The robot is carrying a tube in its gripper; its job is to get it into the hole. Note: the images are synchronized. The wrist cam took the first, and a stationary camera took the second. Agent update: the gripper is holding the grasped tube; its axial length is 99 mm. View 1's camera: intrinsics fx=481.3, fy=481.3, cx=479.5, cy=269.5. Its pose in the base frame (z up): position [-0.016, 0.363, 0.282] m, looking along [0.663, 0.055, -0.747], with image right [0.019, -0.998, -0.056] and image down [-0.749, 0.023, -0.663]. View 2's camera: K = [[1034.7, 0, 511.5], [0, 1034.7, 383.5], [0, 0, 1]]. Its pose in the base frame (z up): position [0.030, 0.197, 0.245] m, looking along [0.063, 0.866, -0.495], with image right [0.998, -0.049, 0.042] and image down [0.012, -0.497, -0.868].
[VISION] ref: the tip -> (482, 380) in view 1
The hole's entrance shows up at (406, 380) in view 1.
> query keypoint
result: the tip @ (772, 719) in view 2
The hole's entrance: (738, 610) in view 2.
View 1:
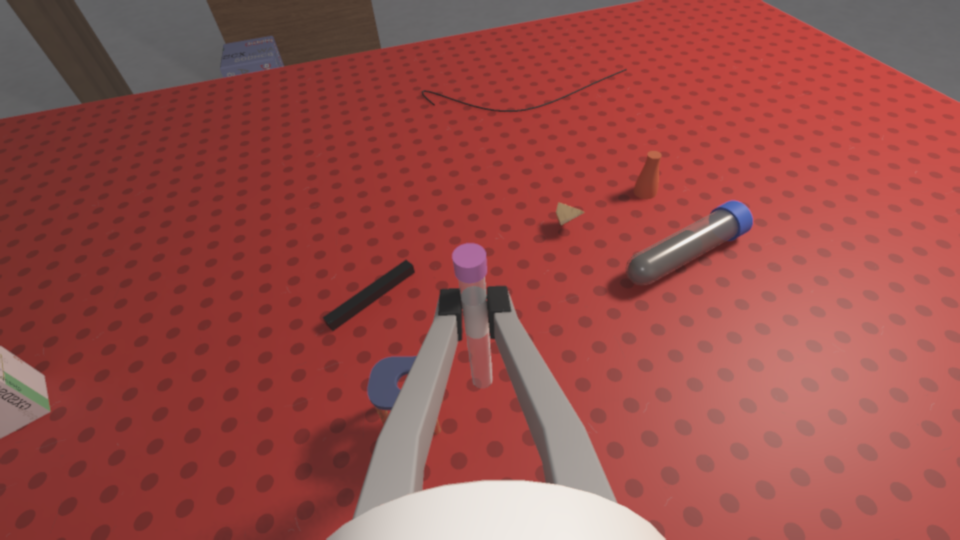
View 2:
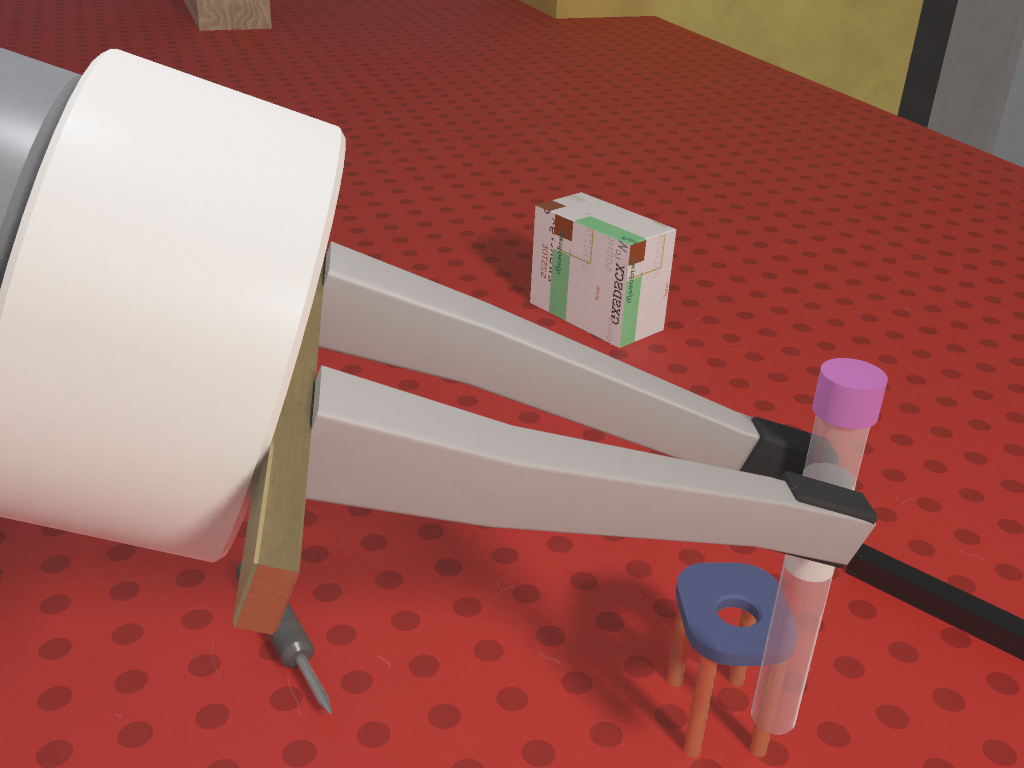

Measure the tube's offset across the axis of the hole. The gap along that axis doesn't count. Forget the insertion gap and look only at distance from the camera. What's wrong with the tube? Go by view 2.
Too close to the camera.

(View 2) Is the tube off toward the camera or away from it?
toward

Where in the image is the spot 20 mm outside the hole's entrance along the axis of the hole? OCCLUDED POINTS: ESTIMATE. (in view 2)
(749, 555)

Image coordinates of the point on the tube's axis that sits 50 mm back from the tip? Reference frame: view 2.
(809, 563)

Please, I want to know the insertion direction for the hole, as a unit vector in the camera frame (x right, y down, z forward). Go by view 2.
[-0.04, 0.87, 0.50]

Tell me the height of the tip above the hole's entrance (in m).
0.0023 m

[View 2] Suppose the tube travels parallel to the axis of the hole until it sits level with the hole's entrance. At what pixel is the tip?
(771, 725)

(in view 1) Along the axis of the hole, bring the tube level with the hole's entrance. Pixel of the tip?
(482, 382)

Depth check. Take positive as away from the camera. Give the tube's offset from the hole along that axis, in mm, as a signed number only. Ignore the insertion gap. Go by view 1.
-13.0

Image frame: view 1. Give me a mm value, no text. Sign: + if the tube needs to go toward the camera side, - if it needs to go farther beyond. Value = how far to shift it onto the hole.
-13.0
